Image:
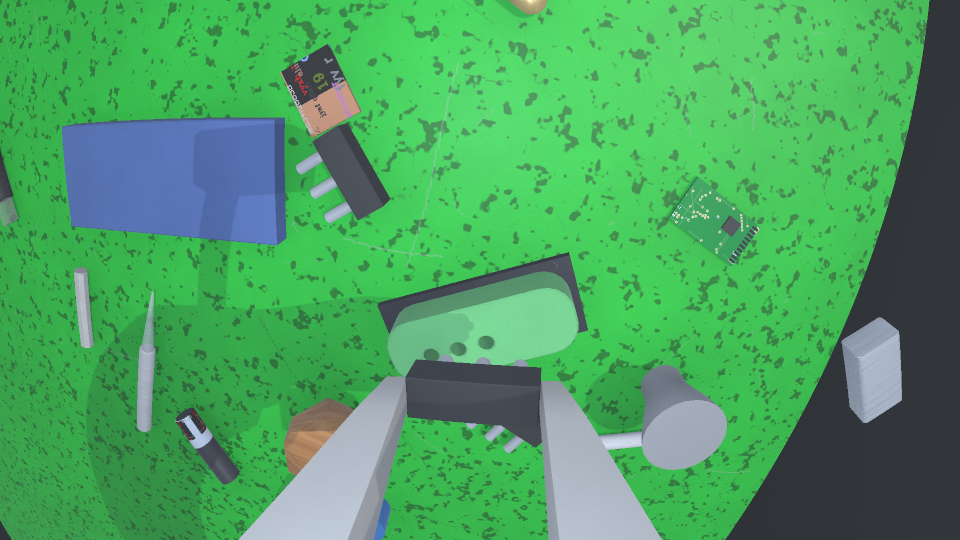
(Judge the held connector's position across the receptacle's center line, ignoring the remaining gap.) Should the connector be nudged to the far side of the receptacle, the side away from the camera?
Yes
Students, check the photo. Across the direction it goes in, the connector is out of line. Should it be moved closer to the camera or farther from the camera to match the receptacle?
Farther
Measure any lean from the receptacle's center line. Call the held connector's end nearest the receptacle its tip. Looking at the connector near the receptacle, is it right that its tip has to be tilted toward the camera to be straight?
Yes
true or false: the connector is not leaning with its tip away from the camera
false
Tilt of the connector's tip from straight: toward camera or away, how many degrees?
Away, 6°
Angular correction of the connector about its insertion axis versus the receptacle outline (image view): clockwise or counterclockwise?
counterclockwise
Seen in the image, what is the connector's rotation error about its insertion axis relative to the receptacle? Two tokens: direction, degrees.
clockwise 17
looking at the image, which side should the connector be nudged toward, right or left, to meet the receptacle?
left
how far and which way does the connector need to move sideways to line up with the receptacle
9.7 mm left
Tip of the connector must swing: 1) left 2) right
1
